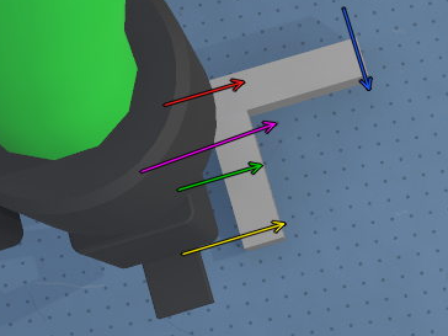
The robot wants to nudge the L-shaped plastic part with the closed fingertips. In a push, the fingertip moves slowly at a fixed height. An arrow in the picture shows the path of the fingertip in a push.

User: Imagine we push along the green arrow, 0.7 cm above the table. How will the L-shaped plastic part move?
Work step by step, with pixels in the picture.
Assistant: The push goes from (178, 190) to (260, 165).
In the picture, it goes mostly right.
The center of mass is at (267, 126).
The push's line passes below the center of mass.
Pushing right, below the center of mass, turns it counterclockwise.
Answer: It slides, and turns counterclockwise by about 10° (seen from above).
